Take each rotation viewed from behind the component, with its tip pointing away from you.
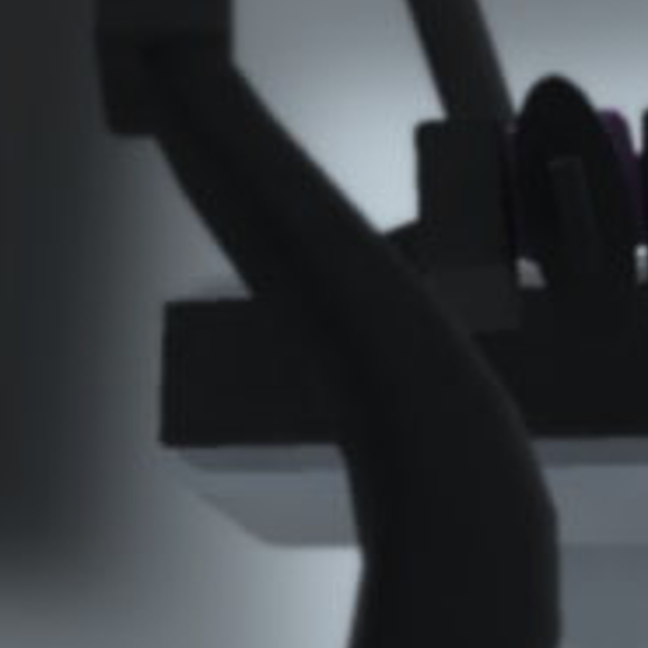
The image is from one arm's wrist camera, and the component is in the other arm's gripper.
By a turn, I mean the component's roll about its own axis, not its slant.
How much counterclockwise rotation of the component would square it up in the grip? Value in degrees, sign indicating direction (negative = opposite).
7

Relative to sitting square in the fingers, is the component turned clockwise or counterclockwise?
Clockwise
